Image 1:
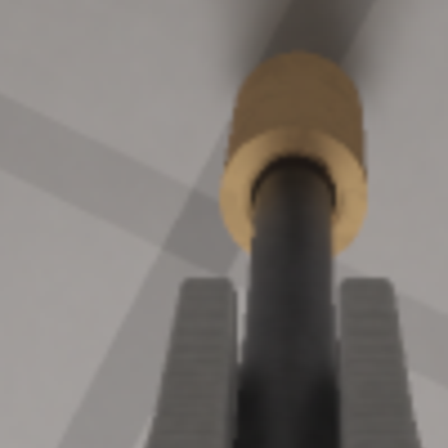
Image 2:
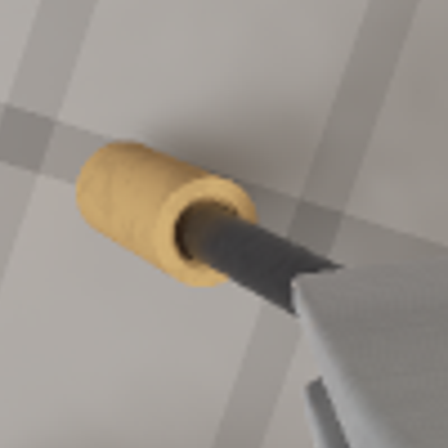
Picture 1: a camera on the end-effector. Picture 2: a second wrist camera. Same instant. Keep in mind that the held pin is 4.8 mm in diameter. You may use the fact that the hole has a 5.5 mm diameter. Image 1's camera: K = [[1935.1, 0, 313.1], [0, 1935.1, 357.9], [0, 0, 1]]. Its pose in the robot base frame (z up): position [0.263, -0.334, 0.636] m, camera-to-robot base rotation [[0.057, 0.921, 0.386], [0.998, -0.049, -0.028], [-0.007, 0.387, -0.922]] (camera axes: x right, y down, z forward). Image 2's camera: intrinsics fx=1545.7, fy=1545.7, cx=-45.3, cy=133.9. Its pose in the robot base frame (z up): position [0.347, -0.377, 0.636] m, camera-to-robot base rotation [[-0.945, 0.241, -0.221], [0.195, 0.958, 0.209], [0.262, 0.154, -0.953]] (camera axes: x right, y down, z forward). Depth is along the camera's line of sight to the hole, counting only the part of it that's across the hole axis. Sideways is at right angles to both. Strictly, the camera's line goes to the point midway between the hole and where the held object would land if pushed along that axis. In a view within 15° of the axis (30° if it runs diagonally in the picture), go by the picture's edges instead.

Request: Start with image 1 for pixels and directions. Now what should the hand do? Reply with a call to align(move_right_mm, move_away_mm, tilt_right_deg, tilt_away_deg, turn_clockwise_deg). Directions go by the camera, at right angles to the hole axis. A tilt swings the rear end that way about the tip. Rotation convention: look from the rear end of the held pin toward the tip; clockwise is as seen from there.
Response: align(0.0, 0.0, 0, 0, 0)
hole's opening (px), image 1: (293, 198)
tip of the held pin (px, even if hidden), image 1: (293, 200)
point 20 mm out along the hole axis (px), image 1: (287, 314)
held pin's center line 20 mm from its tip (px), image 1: (290, 315)
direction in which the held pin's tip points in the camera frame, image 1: [0.00, -0.39, 0.92]
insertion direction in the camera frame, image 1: [0.01, -0.39, 0.92]
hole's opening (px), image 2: (207, 232)
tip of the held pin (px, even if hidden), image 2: (207, 233)
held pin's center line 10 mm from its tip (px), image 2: (261, 261)
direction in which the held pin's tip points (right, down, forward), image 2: [-0.27, -0.16, 0.95]
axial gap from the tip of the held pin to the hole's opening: 0.2 mm
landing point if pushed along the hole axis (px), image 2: (206, 232)
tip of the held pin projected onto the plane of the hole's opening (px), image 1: (293, 199)
